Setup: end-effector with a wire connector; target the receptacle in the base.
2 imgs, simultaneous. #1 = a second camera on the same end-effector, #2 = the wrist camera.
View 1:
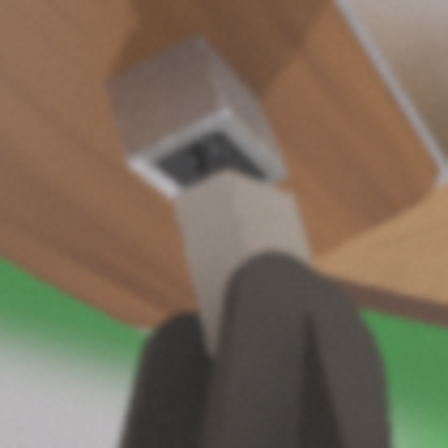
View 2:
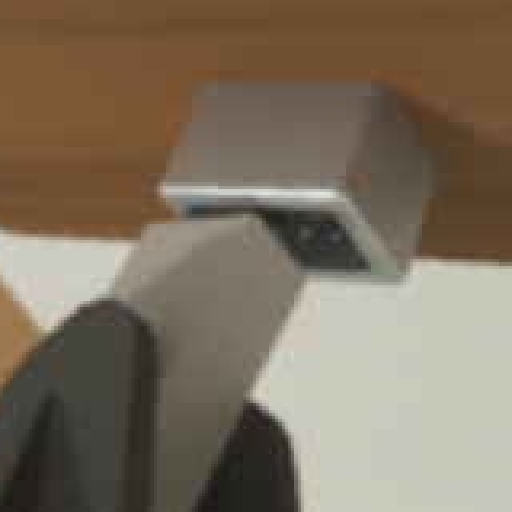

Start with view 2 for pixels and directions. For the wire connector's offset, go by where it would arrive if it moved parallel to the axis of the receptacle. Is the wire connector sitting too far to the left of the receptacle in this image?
Yes
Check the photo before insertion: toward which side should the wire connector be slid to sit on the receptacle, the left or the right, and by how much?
The right, 3.9 mm
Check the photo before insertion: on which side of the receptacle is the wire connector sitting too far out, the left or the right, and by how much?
The left, 3.9 mm
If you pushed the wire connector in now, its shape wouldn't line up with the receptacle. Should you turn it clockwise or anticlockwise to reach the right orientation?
Turn it clockwise.
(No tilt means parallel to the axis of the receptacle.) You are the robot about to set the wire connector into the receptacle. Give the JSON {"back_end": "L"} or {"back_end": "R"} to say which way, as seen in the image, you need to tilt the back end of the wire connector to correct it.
{"back_end": "R"}
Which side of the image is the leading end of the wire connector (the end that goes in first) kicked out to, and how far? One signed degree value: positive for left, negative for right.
-8°
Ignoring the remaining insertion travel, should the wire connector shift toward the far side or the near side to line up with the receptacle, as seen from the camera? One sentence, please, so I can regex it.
It should shift toward the near side.
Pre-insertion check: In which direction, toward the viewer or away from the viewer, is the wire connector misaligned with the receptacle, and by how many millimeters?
Away from the viewer, 3.3 mm
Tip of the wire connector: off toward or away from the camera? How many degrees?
Away, 3°
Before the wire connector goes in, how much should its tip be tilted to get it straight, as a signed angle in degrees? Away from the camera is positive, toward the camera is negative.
-3°
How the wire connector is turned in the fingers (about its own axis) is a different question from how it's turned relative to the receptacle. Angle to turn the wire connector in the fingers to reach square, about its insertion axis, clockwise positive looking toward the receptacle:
-8°
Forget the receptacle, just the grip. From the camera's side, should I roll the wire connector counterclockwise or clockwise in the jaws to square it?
counterclockwise
